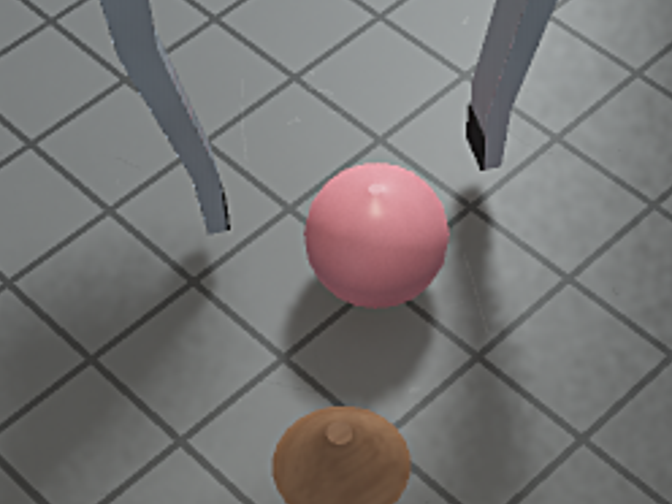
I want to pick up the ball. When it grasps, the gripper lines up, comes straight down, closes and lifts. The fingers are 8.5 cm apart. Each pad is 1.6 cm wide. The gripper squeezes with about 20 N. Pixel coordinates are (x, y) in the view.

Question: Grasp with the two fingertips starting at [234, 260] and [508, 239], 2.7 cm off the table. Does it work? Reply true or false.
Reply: true
